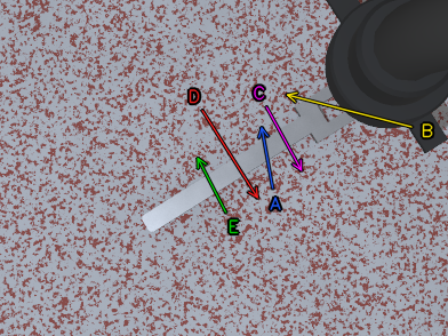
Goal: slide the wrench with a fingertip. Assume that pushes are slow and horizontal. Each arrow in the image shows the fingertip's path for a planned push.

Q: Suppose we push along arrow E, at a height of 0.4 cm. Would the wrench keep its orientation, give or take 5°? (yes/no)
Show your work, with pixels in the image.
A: The push goes from (225, 212) to (197, 158).
In the image, it goes mostly up.
The center of mass is at (254, 157).
The push's line passes left of the center of mass.
Pushing up, left of the center of mass, turns it clockwise.
Answer: no
